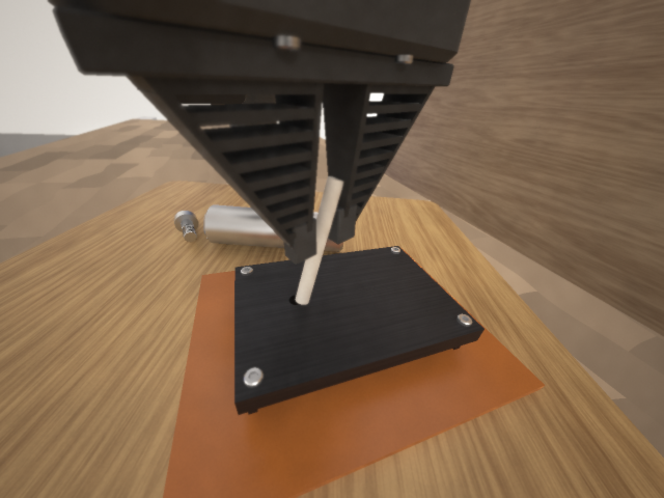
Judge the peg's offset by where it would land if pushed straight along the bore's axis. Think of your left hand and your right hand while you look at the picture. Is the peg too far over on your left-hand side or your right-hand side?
It's too far over on the right-hand side.
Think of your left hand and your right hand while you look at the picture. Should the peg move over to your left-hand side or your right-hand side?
It should move over to the left-hand side.
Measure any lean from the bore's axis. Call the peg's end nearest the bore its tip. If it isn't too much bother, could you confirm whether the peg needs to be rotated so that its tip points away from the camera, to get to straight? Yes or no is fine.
Yes
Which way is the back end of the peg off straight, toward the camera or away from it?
Away from the camera, by 8°.
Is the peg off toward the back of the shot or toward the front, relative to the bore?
Toward the front
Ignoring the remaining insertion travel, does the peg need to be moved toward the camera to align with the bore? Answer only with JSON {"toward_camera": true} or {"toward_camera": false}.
{"toward_camera": false}
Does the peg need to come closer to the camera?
No.
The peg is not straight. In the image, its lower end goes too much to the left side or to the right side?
left
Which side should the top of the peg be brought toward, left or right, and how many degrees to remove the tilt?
Left, 13°
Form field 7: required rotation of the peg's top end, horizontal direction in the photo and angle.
Left, 13°
